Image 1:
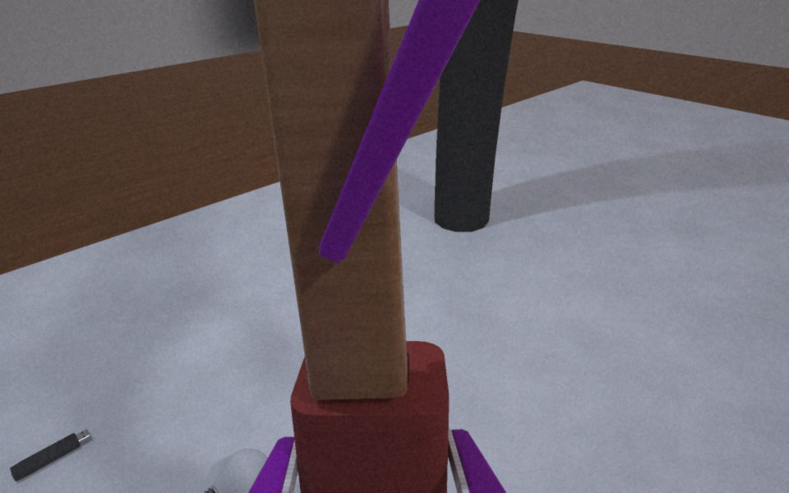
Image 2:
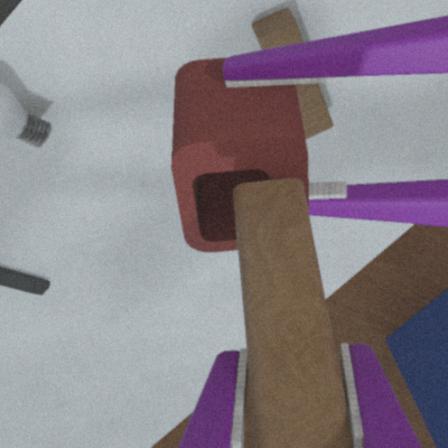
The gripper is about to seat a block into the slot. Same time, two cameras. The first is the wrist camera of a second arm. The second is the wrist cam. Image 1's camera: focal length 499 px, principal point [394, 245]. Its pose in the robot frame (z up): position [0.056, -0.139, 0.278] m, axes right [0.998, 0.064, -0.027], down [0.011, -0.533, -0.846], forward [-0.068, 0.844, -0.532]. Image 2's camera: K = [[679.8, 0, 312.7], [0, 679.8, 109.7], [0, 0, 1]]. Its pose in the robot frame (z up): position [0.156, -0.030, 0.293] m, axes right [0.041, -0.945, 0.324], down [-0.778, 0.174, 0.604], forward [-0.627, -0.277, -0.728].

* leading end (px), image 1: [360, 376]
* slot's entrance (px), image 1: [362, 367]
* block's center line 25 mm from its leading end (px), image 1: [351, 278]
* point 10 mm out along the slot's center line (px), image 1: [361, 332]
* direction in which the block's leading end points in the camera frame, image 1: [0.05, 0.93, 0.37]
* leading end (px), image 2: [269, 212]
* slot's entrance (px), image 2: [233, 207]
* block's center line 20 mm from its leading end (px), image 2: [280, 287]
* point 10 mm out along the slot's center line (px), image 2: [235, 241]
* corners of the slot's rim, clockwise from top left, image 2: [190, 174], [268, 167], [272, 236], [201, 243]
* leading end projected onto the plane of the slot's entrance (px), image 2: [268, 202]
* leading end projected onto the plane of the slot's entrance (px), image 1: [361, 387]
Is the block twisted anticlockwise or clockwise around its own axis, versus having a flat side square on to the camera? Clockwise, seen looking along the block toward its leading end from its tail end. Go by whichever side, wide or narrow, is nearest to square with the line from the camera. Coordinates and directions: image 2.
clockwise
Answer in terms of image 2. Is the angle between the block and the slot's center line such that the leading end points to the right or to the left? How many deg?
left, 1°
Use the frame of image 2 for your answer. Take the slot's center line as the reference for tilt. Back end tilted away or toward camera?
away
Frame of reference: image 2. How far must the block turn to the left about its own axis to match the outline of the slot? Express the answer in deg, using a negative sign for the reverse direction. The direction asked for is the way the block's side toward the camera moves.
0
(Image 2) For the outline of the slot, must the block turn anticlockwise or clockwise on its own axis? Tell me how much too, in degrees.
0°
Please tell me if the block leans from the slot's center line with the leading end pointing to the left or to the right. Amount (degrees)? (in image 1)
right, 2°
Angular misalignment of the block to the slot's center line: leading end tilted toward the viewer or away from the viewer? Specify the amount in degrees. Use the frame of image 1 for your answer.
away, 1°
